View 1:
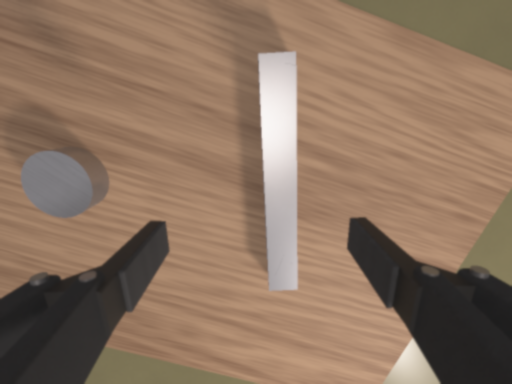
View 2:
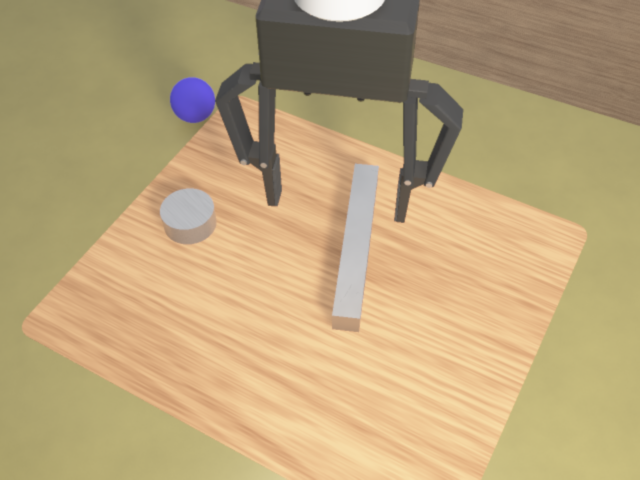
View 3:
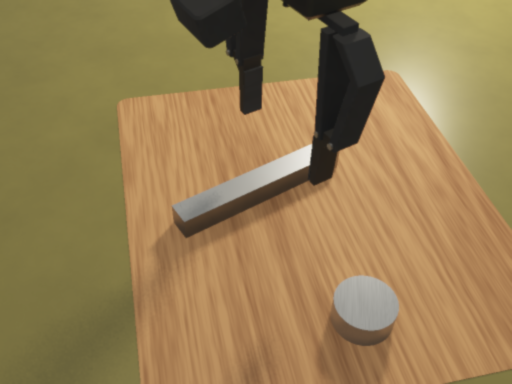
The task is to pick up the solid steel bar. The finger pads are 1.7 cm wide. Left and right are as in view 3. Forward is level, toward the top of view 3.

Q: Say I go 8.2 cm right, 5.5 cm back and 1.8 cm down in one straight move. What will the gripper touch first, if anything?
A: Nothing
